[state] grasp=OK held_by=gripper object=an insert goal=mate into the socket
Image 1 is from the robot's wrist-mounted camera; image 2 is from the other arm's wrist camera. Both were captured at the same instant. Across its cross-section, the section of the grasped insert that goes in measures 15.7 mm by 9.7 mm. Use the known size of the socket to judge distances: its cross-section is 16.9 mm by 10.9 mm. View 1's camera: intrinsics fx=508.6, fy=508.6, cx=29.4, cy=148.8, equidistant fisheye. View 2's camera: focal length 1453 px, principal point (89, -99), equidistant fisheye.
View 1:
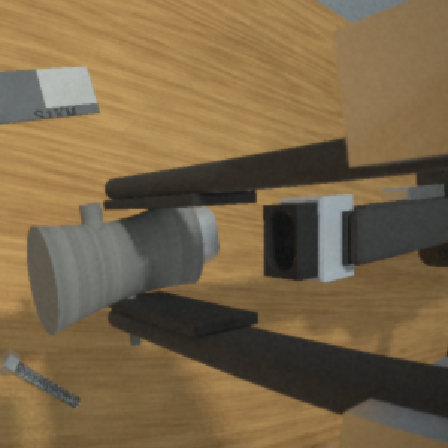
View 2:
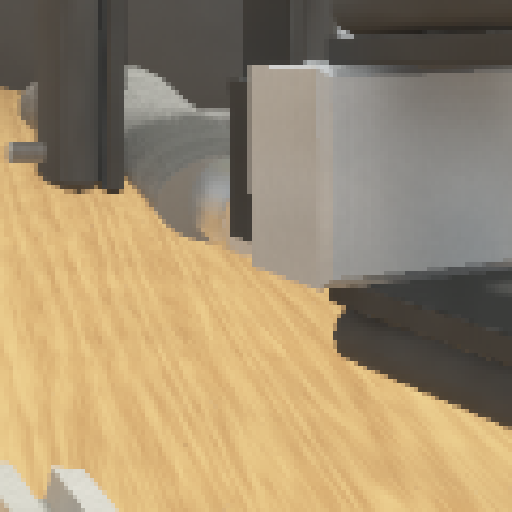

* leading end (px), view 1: (204, 233)
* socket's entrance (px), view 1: (279, 241)
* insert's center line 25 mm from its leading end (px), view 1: (135, 255)
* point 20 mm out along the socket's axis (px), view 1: (224, 249)
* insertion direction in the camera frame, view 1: [0.96, 0.01, 0.28]
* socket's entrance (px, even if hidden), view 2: (328, 152)
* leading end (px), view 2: (282, 215)
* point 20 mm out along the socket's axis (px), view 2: (250, 141)
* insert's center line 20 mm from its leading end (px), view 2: (198, 165)
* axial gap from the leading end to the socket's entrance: 20 mm
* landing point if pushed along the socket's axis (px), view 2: (363, 236)
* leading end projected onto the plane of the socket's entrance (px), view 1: (260, 227)
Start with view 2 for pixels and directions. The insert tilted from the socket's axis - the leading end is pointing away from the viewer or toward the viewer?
away
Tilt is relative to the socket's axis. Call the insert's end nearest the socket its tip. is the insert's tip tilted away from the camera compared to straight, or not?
yes
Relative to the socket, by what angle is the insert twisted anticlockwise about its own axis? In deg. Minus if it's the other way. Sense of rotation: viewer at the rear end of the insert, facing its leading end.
1
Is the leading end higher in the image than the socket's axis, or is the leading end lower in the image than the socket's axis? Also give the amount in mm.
7 mm lower
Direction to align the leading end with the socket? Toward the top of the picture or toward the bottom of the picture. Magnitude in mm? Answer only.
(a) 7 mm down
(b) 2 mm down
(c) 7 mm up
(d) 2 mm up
c
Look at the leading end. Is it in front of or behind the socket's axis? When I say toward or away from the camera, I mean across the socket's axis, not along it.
behind
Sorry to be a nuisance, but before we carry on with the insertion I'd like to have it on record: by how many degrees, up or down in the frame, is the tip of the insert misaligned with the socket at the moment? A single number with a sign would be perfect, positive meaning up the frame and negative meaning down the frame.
-10°
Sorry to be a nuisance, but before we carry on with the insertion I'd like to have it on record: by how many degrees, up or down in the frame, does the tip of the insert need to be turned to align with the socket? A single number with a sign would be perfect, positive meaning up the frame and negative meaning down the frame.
+10°
